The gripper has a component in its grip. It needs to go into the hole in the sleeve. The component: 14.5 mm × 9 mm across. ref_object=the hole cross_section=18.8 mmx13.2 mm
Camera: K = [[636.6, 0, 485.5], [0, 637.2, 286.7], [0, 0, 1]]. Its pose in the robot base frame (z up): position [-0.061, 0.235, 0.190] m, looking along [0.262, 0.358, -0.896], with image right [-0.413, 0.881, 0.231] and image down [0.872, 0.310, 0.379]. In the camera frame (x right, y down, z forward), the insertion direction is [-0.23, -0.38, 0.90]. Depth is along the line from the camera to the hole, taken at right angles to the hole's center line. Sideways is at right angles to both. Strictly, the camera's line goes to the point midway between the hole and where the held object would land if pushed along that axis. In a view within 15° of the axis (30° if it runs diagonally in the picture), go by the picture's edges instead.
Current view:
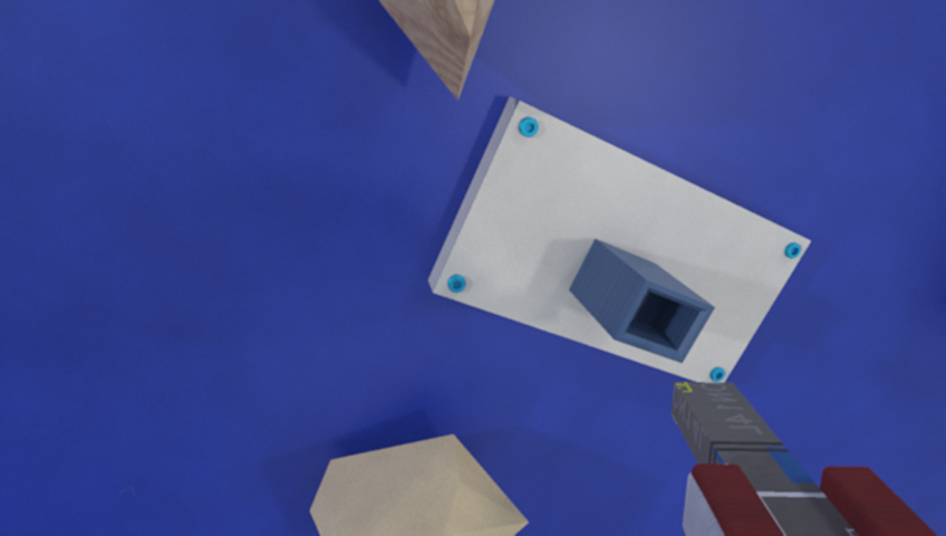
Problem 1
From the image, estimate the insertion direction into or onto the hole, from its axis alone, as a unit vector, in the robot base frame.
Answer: [0.00, 0.00, -1.00]
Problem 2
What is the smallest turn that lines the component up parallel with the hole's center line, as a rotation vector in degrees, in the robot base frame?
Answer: [-16, 0, 0]
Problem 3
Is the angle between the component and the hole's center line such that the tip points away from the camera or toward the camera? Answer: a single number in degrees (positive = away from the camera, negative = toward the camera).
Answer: +15
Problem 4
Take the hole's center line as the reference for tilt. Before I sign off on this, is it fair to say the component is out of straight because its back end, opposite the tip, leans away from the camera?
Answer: No
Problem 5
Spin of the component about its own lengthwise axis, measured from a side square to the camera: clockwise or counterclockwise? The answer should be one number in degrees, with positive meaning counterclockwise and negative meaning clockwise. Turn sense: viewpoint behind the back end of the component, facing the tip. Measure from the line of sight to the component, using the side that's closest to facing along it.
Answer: -36
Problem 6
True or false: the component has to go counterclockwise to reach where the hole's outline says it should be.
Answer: False.
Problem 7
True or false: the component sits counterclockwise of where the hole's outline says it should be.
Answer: True.
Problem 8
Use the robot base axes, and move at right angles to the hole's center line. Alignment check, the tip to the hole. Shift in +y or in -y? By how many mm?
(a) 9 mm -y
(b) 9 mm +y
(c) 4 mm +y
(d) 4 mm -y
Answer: d
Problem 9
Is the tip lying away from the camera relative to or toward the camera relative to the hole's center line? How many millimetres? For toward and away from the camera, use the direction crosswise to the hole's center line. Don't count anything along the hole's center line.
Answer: Away, 7 mm
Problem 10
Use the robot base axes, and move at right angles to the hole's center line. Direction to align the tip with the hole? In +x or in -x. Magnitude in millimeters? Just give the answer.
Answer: -x, 9 mm
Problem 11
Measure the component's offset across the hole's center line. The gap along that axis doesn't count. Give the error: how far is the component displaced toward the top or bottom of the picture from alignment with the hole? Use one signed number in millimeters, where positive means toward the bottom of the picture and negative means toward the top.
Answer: +8 mm
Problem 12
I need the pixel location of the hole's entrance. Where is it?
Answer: (665, 323)
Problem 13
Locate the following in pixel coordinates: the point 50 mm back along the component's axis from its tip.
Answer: (785, 522)
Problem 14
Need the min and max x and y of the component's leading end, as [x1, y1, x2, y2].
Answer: [673, 382, 729, 411]
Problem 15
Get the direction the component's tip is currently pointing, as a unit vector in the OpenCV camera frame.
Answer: [0.02, -0.28, 0.96]
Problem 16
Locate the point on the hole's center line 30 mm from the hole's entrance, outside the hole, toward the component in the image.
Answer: (726, 378)
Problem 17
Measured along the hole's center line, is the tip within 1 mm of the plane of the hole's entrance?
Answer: No
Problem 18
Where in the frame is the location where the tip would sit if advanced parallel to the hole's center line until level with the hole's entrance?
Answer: (659, 356)
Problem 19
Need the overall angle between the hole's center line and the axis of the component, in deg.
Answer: 16°
